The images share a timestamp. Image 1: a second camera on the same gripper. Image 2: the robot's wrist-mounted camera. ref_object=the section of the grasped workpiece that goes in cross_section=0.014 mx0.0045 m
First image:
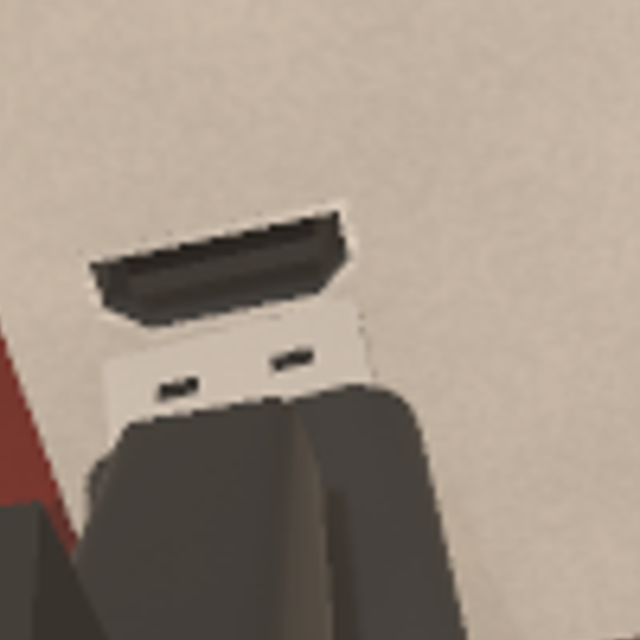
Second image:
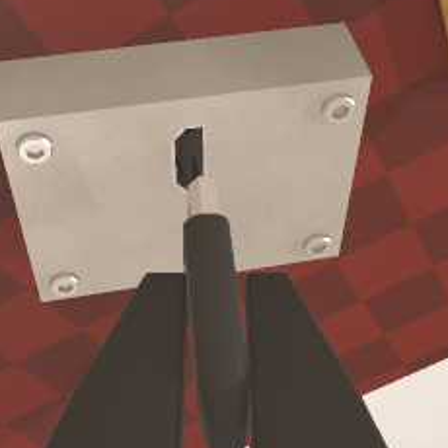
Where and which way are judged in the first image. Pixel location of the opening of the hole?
(223, 274)

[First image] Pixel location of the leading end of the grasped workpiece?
(238, 358)

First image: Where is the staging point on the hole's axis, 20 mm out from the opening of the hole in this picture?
(211, 475)

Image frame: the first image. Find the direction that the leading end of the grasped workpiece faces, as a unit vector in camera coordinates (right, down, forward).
[-0.11, -0.69, 0.72]

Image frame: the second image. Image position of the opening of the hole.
(189, 160)

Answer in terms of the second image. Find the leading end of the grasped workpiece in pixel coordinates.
(200, 202)

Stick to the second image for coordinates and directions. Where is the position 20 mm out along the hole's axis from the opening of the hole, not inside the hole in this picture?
(212, 242)

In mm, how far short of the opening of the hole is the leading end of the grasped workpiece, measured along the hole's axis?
9.6 mm

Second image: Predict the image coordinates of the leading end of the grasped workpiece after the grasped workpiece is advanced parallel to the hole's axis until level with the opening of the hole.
(190, 165)

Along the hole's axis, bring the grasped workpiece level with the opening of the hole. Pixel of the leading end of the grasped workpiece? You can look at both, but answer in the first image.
(242, 268)

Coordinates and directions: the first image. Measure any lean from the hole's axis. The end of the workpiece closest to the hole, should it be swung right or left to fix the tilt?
It should be swung right.

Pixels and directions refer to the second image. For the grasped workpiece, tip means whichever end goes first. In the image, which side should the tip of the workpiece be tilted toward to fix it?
Left

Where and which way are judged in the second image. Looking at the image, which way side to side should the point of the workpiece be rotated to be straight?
Left
